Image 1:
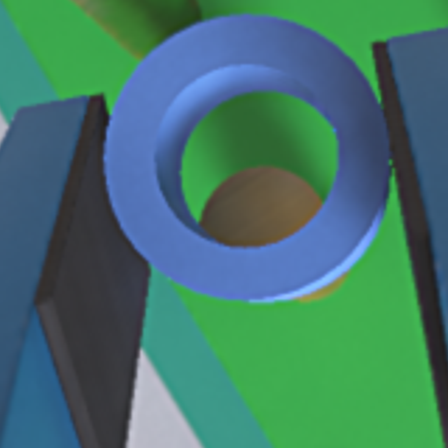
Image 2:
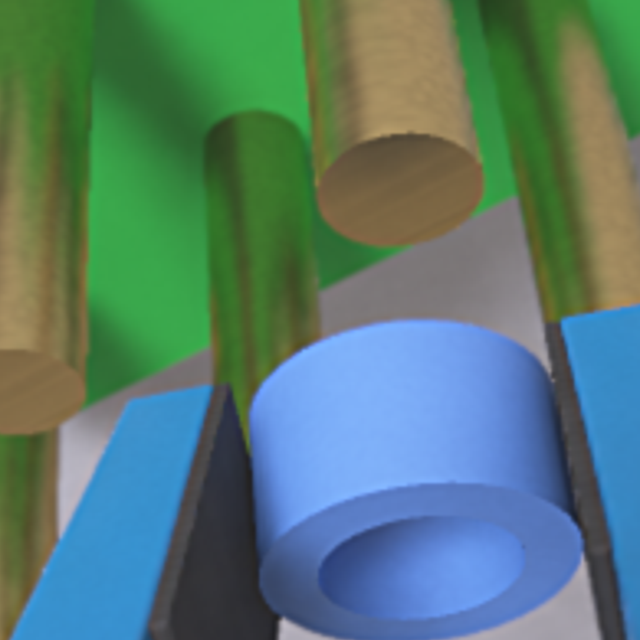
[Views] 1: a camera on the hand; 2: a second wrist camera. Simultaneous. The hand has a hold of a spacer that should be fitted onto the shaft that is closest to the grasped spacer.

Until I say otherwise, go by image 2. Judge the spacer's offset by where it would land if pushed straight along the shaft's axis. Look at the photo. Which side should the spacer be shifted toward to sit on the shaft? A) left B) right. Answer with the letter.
B

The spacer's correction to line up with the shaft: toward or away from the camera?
Toward
